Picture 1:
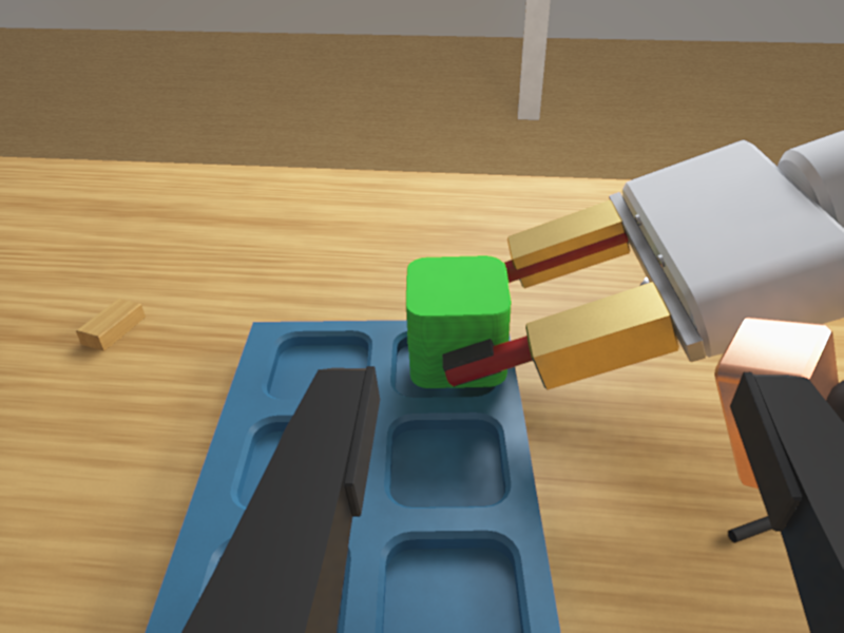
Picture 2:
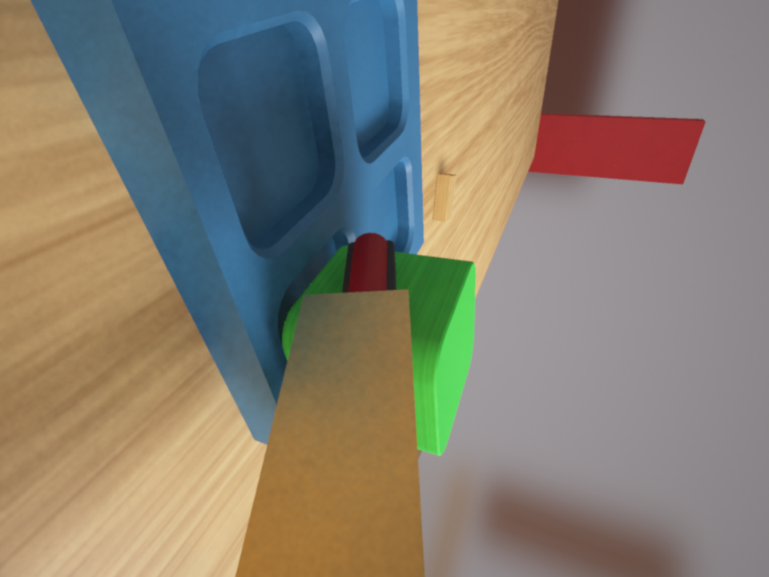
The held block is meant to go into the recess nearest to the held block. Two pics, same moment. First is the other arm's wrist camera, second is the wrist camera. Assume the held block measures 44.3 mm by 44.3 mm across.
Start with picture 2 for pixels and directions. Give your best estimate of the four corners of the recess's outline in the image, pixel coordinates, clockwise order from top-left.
(350, 221), (365, 319), (309, 409), (275, 307)
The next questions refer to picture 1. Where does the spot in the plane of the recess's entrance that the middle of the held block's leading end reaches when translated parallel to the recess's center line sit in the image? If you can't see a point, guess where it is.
(457, 361)
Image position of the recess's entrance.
(443, 361)
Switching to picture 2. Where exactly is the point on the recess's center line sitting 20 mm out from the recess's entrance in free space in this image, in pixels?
(385, 327)
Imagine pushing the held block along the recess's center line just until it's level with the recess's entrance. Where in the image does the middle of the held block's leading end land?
(320, 328)
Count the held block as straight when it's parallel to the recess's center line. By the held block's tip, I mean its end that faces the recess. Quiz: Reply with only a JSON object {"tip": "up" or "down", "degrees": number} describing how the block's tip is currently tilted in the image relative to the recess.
{"tip": "down", "degrees": 2}
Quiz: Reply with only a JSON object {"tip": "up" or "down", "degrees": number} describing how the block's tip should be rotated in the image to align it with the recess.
{"tip": "up", "degrees": 2}
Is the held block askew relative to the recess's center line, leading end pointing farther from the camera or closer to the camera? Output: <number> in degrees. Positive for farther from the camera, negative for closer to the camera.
0
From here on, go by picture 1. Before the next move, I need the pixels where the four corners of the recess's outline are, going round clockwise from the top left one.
(397, 332), (486, 331), (494, 393), (393, 394)
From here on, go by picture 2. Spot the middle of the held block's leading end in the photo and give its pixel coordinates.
(330, 330)
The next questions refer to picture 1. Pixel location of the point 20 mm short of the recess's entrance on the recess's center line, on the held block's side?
(443, 327)
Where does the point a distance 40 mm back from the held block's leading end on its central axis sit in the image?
(457, 286)
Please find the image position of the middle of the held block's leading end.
(457, 355)
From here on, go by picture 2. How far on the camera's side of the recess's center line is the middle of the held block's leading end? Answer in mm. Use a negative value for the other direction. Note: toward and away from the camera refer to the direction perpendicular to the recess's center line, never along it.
4.6
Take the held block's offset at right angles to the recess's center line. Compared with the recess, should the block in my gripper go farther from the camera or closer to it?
It should go farther from the camera.
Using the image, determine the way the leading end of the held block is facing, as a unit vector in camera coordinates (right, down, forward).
[-0.93, -0.15, 0.35]
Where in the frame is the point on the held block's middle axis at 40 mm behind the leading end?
(454, 356)
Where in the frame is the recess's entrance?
(330, 314)
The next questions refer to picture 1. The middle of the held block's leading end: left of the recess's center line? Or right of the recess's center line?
right
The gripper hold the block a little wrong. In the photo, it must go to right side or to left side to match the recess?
Left side
